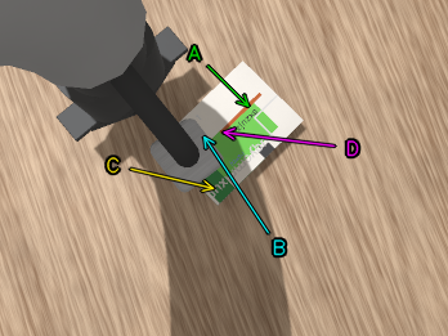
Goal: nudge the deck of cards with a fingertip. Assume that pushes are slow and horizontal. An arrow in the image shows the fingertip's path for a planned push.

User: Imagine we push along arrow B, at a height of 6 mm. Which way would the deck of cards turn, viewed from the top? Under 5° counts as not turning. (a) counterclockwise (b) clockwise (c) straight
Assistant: b

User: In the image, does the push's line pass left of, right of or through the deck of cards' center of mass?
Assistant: Left of it

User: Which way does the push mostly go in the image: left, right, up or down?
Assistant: up
